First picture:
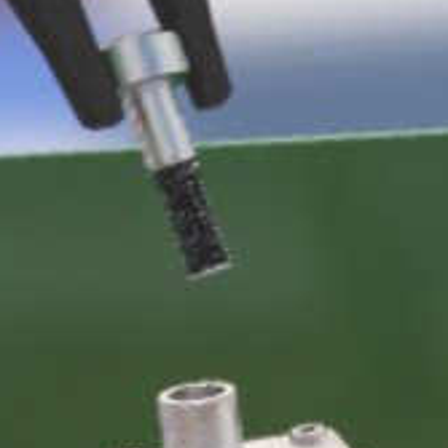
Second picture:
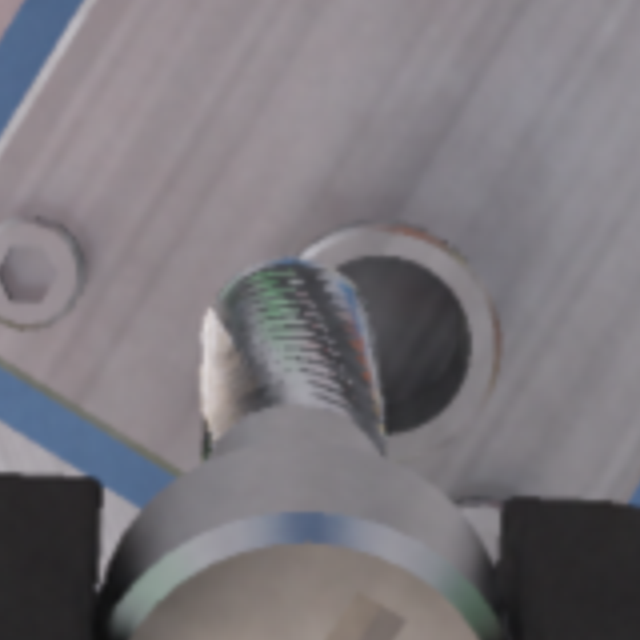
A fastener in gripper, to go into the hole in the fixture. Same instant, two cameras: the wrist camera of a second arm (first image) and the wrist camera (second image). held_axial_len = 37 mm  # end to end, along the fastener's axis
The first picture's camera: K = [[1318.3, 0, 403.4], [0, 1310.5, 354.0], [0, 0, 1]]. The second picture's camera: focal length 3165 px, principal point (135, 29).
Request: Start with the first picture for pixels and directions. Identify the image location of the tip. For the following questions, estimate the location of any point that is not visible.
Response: (211, 273)
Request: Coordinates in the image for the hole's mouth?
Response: (196, 392)
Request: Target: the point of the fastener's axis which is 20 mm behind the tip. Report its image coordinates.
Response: (168, 152)
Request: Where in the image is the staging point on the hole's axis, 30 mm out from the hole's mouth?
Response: (173, 204)
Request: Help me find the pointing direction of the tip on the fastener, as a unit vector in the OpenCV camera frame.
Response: [0.33, 0.94, 0.05]
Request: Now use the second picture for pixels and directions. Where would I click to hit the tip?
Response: (289, 333)
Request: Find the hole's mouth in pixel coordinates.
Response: (381, 345)
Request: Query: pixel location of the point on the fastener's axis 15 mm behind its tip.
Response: (294, 464)
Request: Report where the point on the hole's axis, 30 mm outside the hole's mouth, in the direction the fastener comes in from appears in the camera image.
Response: (386, 386)
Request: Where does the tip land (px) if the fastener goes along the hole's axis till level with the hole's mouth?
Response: (296, 314)
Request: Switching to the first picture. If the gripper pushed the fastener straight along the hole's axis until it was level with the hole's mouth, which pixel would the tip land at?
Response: (224, 387)
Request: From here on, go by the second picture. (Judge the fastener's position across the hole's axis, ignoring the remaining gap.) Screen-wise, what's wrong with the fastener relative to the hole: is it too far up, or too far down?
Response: It's too far up on the screen.
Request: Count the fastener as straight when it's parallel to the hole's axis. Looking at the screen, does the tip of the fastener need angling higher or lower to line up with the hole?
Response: Lower
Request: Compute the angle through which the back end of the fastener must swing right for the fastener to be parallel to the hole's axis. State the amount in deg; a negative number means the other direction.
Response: -1.9
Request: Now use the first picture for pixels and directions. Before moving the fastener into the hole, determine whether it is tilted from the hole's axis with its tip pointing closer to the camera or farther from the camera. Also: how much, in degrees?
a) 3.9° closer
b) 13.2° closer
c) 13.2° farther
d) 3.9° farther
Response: b
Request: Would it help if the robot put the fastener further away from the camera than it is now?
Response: No
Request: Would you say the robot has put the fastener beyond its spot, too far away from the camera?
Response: Yes
